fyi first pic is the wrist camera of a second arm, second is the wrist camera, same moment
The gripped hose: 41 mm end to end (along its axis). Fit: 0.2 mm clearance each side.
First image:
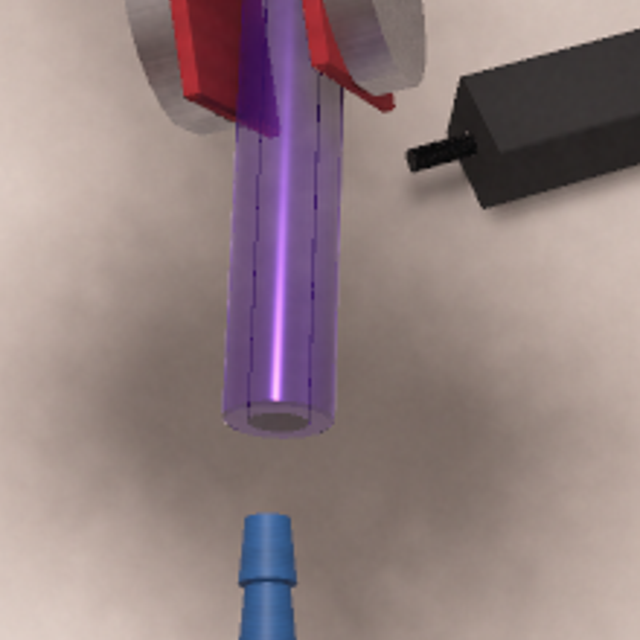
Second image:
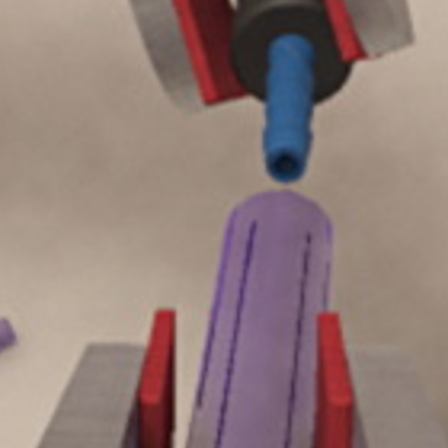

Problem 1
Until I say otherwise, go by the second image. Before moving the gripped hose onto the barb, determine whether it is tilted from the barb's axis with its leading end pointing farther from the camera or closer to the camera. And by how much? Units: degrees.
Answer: 0°
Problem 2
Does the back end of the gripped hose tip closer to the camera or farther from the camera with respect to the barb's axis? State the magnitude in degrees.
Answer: 0°
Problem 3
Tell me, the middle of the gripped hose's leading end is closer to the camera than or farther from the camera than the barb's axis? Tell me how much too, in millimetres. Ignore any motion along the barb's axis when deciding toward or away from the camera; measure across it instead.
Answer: farther, 1.8 mm
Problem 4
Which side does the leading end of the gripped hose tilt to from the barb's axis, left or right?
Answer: right
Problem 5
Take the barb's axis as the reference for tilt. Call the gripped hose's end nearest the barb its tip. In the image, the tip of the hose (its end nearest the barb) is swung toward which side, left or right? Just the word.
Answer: right
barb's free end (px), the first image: (267, 519)
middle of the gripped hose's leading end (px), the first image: (278, 422)
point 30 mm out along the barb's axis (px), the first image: (267, 165)
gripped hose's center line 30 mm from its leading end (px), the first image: (291, 84)
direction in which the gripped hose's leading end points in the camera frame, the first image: [-0.04, 0.96, -0.29]
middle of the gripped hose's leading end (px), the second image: (280, 235)
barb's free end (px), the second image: (285, 165)
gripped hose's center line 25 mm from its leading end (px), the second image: (254, 427)
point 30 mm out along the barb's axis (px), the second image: (273, 375)
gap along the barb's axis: 8.4 mm
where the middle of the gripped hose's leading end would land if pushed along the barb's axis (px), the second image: (283, 184)
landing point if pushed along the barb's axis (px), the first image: (278, 524)
